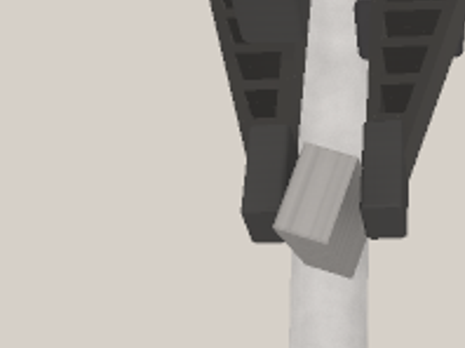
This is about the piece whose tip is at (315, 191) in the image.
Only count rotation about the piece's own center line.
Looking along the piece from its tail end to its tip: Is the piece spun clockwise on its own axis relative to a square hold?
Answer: no

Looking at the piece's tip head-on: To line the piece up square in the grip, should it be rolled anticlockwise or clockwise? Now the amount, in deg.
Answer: 19° anticlockwise
